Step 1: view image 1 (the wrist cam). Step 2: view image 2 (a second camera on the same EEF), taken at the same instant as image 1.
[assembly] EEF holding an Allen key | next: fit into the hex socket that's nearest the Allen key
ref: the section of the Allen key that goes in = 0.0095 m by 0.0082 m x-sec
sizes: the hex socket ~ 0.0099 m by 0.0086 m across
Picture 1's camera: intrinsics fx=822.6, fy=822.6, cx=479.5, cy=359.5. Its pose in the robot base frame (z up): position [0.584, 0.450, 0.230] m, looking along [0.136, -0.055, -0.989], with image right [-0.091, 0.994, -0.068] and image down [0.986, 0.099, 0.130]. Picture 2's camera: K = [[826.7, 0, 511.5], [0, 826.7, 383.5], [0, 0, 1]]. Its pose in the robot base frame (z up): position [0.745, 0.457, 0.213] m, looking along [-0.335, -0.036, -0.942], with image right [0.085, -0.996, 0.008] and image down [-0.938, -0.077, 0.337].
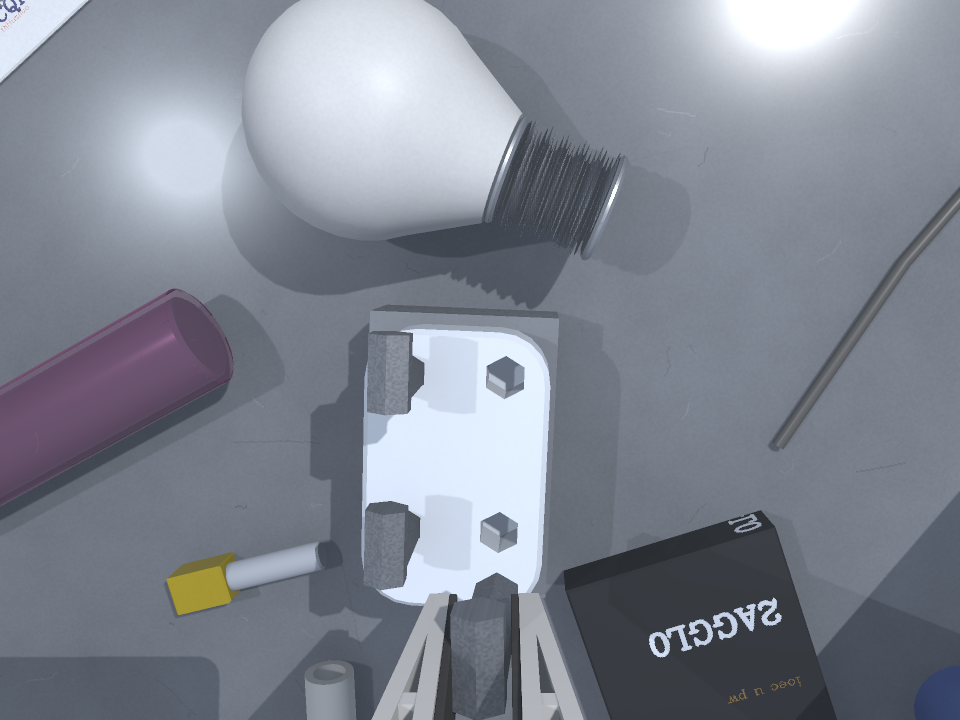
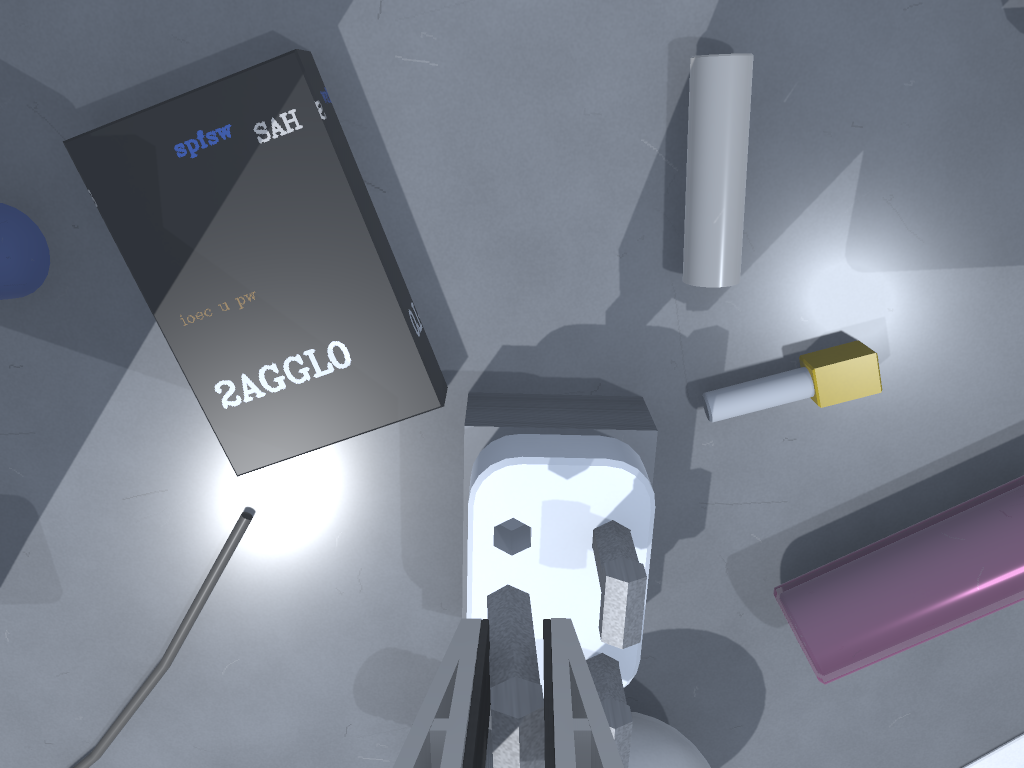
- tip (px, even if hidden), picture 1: (497, 594)
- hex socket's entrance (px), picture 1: (498, 532)
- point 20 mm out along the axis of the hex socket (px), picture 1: (494, 565)
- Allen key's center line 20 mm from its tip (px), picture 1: (487, 641)
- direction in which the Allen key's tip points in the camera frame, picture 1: [0.11, -0.13, 0.99]
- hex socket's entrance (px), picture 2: (512, 536)
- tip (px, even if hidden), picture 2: (508, 603)
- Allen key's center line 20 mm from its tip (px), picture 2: (513, 672)
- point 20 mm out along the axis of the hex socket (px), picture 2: (513, 586)
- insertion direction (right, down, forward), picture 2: [-0.01, -0.34, 0.94]
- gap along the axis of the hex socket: 29 mm
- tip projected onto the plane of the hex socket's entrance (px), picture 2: (507, 528)
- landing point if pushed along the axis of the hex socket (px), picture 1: (503, 542)
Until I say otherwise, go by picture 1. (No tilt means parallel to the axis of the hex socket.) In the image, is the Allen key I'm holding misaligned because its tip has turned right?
Yes
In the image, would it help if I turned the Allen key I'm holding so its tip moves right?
No
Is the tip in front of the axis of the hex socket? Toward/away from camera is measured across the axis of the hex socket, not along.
no
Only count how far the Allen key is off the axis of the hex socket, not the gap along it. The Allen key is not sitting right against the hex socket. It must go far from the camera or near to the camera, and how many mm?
Near to the camera, by 2 mm.
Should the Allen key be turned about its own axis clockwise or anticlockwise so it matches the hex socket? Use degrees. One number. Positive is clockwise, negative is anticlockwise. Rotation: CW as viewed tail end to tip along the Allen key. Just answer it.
3
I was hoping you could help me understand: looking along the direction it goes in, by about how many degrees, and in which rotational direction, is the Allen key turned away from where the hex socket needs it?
3° counterclockwise
